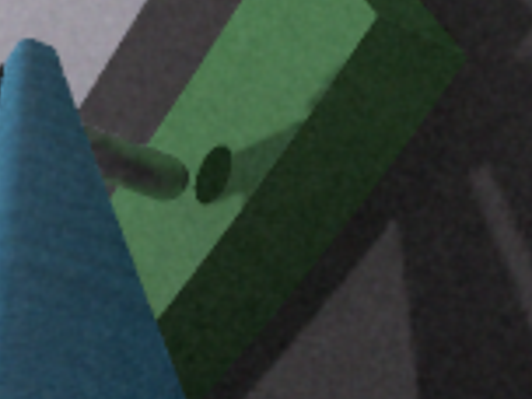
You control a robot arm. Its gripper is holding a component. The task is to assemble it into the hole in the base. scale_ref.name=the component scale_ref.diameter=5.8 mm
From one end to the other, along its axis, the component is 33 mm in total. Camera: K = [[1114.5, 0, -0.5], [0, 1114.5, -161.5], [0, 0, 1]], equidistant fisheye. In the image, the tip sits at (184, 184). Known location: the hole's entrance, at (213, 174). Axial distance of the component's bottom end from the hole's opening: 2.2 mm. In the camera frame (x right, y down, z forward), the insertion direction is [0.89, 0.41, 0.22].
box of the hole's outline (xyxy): [195, 144, 231, 204]
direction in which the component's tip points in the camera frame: [0.89, 0.41, 0.22]
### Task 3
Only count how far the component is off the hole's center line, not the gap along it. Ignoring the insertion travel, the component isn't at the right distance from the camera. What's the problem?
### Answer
It's too far from the camera.
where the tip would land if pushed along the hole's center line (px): (198, 189)
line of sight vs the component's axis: 62 deg
